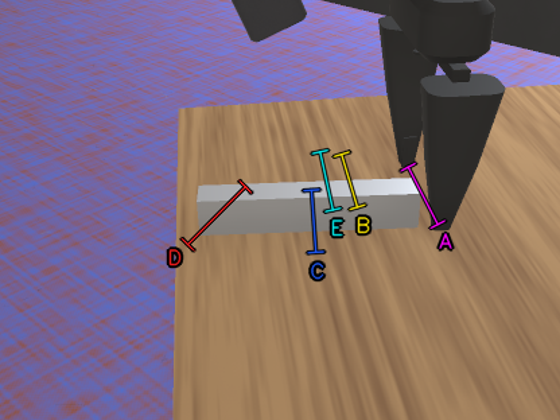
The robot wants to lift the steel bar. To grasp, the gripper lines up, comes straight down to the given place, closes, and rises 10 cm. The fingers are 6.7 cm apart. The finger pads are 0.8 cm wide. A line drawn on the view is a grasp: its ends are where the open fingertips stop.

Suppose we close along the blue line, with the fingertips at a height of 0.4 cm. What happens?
It's held firmly, and lifts cleanly.
